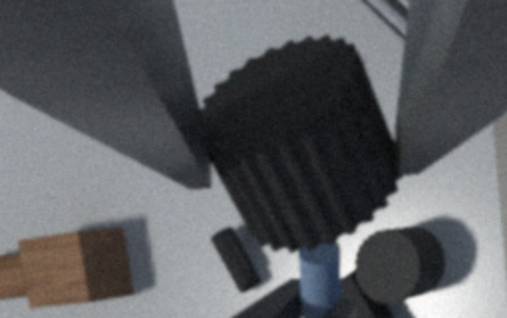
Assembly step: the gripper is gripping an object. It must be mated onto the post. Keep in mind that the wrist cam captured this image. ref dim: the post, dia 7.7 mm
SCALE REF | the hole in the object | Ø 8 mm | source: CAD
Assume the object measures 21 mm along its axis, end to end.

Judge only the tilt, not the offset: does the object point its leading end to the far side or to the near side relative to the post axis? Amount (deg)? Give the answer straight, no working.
8 degrees to the near side
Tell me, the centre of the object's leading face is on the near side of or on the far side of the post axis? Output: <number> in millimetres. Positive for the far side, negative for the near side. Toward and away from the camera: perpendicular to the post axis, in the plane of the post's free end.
-1.3
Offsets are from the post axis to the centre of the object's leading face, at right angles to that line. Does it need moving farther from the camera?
Yes.
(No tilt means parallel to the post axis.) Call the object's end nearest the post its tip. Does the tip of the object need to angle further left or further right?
Further left
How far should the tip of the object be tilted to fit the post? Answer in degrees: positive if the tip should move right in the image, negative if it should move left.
-20°
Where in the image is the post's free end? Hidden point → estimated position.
(319, 249)
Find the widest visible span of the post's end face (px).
42
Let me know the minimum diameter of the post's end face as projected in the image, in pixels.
31
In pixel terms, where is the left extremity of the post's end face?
(298, 250)
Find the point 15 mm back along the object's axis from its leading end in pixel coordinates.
(289, 120)
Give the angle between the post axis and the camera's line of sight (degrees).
45
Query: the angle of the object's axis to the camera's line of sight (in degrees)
58
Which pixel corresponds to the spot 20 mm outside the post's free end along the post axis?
(314, 162)
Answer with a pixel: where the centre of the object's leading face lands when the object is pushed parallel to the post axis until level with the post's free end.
(326, 254)
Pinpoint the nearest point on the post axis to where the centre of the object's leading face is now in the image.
(316, 190)
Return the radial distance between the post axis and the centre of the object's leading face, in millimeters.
1.8
